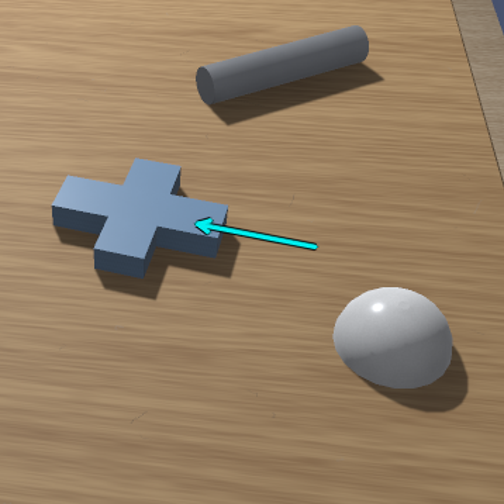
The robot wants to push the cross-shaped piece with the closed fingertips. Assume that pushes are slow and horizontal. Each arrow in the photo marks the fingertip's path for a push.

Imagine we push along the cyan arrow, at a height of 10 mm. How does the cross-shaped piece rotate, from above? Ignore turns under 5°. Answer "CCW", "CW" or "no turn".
no turn
